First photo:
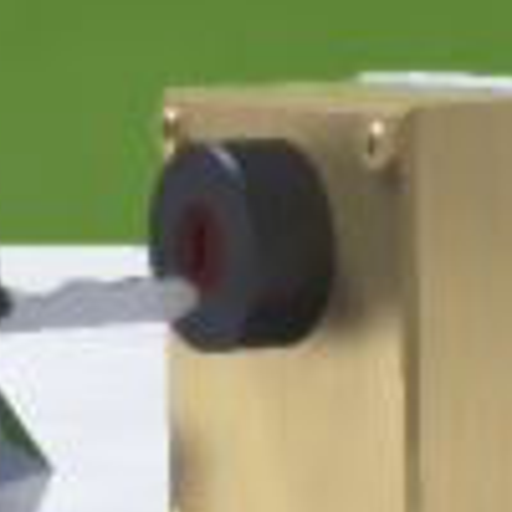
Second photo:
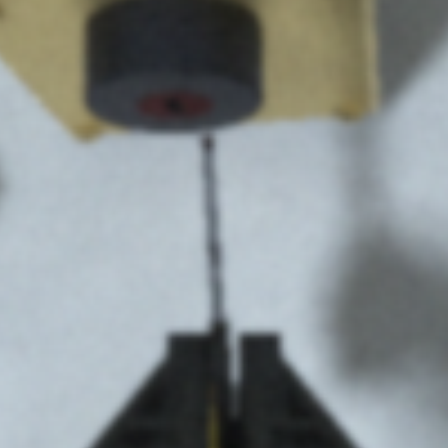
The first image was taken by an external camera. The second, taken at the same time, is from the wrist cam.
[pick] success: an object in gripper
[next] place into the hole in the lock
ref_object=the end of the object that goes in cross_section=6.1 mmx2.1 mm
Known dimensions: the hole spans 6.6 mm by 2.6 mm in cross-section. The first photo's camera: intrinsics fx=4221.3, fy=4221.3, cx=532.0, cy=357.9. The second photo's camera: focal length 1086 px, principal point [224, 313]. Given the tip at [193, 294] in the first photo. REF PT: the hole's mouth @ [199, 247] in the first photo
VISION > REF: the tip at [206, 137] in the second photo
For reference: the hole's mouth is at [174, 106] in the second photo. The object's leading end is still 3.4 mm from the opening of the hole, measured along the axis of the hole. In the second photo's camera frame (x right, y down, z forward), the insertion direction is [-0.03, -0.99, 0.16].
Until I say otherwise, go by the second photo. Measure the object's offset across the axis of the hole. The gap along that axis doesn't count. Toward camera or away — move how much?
4.8 mm toward the camera.
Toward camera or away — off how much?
4.8 mm away from the camera.
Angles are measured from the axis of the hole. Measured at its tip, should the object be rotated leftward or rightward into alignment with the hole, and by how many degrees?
Rightward, 2°
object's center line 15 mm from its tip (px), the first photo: [93, 302]
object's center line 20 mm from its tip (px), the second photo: [214, 261]
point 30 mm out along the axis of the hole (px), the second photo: [178, 298]
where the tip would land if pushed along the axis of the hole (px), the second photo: [206, 116]
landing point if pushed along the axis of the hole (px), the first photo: [215, 292]
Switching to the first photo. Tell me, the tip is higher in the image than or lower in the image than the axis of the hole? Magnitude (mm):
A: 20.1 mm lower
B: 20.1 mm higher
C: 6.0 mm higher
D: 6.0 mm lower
D
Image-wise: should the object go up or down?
Up
